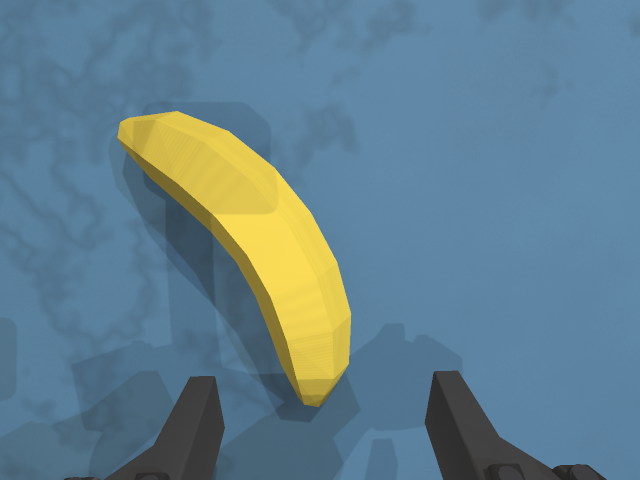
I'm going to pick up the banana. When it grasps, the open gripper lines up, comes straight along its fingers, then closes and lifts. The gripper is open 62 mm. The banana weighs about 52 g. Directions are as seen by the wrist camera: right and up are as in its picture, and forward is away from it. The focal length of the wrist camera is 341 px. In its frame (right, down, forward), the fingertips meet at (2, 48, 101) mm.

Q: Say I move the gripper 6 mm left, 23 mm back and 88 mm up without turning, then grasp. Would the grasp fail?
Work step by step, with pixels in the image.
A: Open fingertips: (167, 66) and (436, 64)
Their height above the table: 45 mm
Way in: clear.
Between the pads: nothing. They close 43 mm to the side of it.
Answer: Yes

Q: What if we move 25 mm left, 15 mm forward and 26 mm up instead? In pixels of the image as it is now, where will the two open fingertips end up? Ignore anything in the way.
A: (159, 304) and (342, 301)

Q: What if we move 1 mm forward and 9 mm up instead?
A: (221, 373) and (427, 369)

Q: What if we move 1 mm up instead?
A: (220, 401) and (428, 396)

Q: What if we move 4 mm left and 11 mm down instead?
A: (208, 440) and (416, 435)
